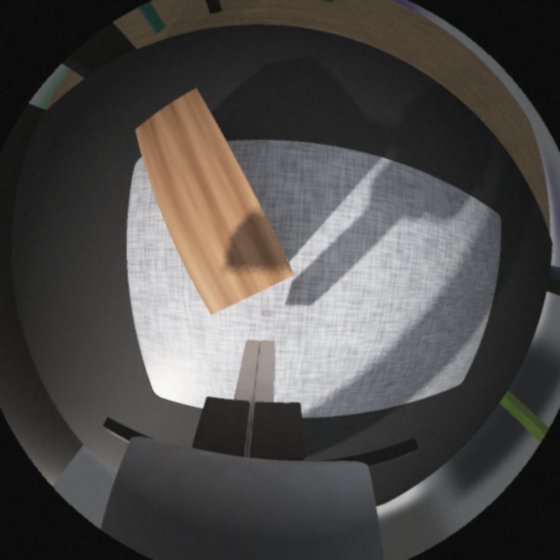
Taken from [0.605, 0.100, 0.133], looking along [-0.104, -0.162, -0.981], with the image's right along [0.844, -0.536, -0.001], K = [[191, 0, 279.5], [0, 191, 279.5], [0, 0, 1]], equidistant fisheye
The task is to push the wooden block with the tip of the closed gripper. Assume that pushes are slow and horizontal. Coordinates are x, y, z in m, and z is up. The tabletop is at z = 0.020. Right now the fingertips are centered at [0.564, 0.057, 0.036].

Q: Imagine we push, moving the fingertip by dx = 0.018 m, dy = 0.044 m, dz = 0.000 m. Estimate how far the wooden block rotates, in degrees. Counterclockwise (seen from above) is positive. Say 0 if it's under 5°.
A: 0

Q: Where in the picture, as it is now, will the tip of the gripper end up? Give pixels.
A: [241, 265]
